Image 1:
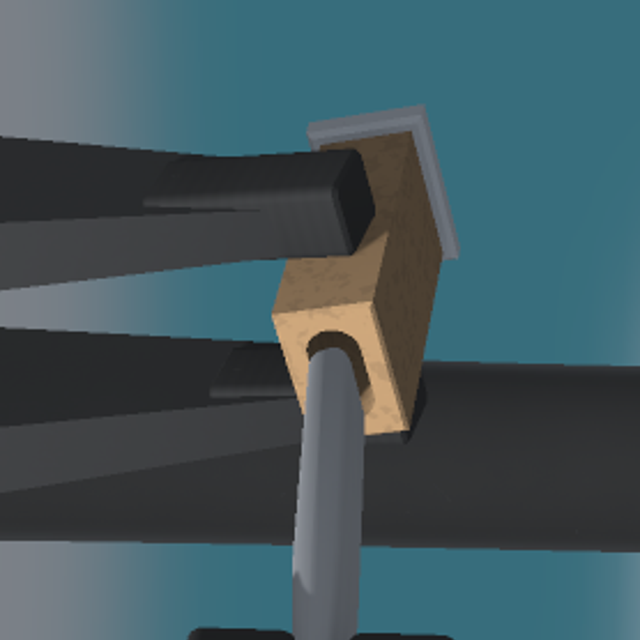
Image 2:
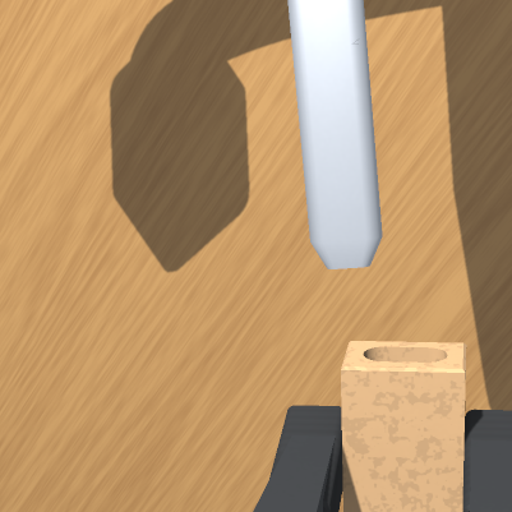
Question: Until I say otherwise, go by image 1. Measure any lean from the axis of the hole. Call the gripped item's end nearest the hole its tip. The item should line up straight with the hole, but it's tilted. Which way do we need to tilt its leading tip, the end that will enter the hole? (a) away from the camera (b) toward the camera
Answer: b
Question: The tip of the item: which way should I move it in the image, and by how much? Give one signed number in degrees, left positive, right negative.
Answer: -5°
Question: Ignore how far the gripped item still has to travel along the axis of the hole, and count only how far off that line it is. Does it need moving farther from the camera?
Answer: Yes.
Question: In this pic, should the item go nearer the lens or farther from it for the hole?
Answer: Farther
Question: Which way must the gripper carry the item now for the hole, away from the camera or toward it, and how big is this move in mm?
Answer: Away from the camera, 9 mm.
